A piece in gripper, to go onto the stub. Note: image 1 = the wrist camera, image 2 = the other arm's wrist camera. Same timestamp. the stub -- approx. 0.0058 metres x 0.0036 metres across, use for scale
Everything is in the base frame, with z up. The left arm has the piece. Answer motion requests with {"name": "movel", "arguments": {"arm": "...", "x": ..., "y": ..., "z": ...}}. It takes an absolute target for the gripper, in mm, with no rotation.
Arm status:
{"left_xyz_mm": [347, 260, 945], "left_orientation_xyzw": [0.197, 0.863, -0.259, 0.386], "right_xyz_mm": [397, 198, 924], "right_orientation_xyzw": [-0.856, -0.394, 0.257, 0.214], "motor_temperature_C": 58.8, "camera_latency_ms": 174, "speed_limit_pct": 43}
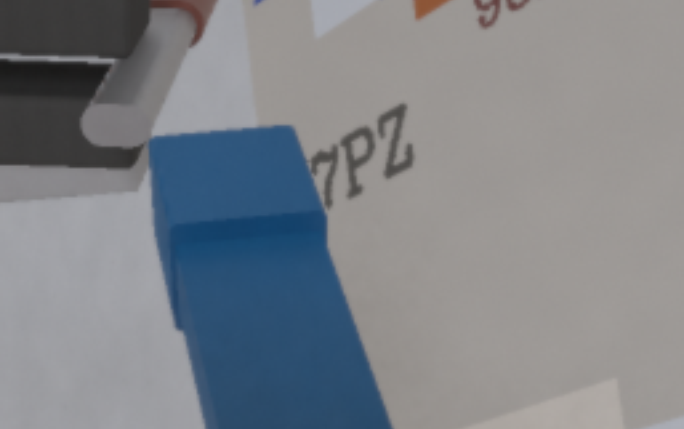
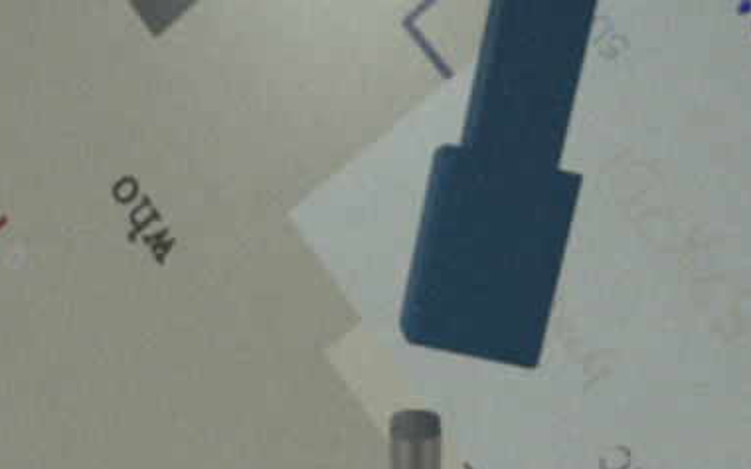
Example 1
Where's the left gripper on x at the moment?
347
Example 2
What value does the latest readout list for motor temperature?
58.8 C
